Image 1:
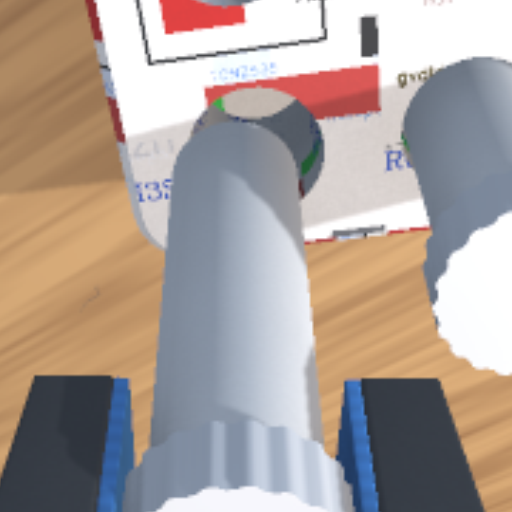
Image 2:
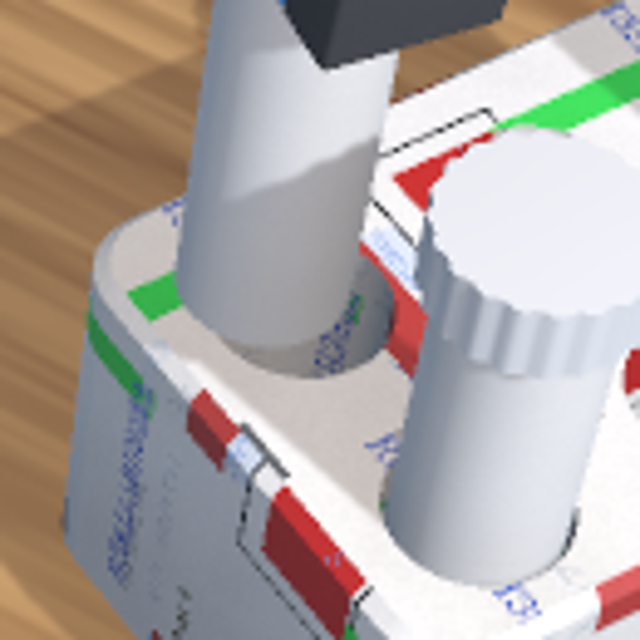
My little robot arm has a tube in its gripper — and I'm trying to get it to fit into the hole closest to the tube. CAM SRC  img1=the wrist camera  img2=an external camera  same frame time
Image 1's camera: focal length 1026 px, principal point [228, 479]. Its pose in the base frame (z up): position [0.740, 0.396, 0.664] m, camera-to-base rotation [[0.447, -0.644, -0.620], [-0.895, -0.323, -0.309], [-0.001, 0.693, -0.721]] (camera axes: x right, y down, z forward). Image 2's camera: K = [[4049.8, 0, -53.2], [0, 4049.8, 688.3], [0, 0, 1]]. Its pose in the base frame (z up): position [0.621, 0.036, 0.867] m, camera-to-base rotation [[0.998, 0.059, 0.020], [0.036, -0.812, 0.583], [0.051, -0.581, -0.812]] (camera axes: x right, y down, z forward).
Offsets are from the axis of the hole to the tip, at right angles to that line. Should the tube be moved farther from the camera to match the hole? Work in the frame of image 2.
No
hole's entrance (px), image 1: [255, 154]
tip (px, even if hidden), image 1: [234, 178]
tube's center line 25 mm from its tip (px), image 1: [235, 258]
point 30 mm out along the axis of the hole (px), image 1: [259, 250]
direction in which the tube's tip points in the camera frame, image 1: [0.00, -0.69, 0.72]
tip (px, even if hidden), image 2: [262, 285]
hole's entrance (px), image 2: [301, 304]
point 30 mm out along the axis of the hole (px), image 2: [333, 130]
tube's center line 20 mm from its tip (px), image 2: [281, 170]
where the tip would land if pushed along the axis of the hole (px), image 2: [260, 292]
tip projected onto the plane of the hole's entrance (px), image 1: [234, 175]
